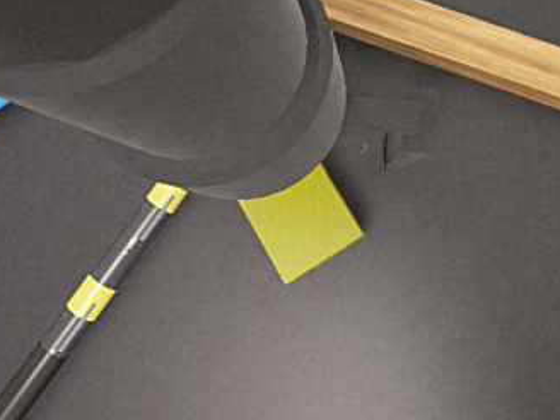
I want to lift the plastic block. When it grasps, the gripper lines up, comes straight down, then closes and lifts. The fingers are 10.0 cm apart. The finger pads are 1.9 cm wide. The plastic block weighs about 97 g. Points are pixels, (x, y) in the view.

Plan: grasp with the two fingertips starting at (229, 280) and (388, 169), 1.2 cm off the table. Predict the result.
It's held firmly, and lifts cleanly.
